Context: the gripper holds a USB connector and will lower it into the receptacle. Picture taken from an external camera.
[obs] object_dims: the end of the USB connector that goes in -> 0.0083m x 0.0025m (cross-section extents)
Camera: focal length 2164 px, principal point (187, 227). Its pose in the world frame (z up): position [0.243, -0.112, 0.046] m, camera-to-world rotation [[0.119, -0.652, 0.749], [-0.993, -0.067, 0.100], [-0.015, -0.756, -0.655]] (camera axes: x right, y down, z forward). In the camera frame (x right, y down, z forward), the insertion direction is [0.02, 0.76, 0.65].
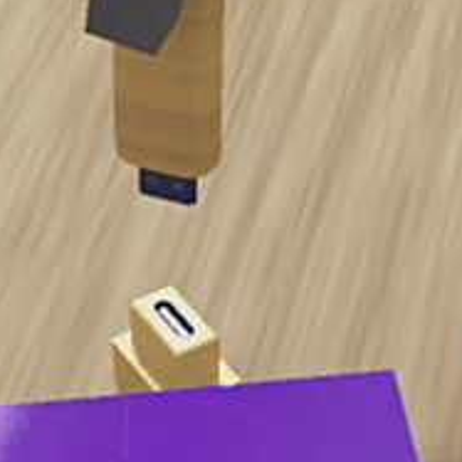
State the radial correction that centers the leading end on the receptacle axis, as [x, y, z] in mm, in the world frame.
[-0.7, -0.4, 0.0]

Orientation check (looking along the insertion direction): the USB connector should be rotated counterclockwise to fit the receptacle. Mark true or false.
False

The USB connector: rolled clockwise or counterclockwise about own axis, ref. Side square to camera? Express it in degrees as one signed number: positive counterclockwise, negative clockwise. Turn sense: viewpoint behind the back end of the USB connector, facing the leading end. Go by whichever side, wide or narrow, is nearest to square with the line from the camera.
-21

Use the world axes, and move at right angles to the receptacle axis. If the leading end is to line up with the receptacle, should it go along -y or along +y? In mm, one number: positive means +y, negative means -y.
0

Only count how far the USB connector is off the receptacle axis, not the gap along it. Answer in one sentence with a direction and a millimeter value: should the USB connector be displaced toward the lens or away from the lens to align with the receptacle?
It should be displaced 1 mm toward the lens.

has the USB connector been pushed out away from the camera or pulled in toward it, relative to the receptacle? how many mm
pushed out away from the camera, 1 mm

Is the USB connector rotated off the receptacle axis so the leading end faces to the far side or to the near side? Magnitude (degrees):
0°

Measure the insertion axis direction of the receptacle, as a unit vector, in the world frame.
[0.00, 0.00, -1.00]

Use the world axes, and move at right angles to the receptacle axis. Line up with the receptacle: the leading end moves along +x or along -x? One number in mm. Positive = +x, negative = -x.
-1

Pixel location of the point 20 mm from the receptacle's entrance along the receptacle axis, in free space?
(171, 209)

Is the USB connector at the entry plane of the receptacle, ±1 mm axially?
No

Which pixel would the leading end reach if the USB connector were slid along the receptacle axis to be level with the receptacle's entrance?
(171, 315)

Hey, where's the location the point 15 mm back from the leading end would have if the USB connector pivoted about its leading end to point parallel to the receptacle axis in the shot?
(165, 107)

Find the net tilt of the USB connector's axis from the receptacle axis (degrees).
1
